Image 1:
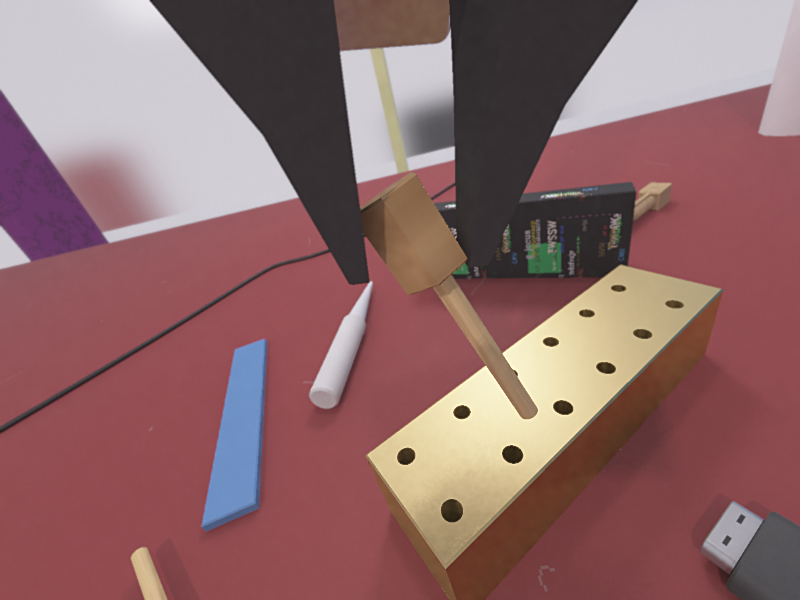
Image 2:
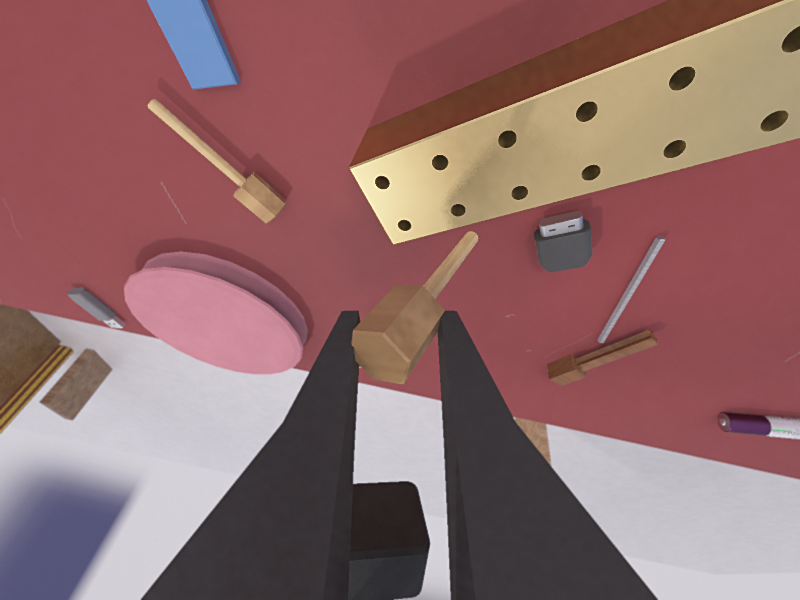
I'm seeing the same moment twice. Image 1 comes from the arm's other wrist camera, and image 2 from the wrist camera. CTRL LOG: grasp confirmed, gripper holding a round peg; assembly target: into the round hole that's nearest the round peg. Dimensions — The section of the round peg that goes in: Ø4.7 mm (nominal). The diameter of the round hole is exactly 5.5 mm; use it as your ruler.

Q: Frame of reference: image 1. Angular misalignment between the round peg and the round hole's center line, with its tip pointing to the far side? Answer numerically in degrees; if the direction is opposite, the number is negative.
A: -3
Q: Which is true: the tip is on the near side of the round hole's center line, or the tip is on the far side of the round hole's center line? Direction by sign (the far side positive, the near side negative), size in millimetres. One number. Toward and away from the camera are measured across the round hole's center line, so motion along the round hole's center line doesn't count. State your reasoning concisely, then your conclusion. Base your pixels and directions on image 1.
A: Image 1: tip at (529, 413), round hole at (512, 454)
Image 2: tip at (471, 237), round hole at (458, 210)
Let g be the gap along the axis, d the offset away from image 1's camera, and s the offset to the right in image 1
s ≈ 5.0 mm
In image 1 it looks 9.4 mm out along the axis: 0.55 g + 0.83 d - 0.03 s = 9.4
In image 2 it looks 8.8 mm out along the axis: 0.57 g - 0.74 d + 0.37 s = 8.8
Solving: g = 14.6 mm, d = 1.8 mm
=> +1.8
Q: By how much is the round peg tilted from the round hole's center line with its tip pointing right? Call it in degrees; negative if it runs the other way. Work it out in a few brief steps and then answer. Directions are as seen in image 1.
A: Tip at (529, 413)
50 mm back along its center line: (420, 248)
If it were straight, that would be at (518, 223)
The difference has a component of 101.4 px left
At about 5.37 px/mm, that's 101.4 / 5.37 = 18.9 mm
Its tail end leans asin(18.9 / 50) = 22° that way, so its tip points right
=> +22
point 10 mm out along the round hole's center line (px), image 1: (510, 430)
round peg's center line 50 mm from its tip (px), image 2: (405, 322)
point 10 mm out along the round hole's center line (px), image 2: (457, 226)
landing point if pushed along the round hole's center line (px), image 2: (472, 212)
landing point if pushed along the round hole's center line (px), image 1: (531, 449)
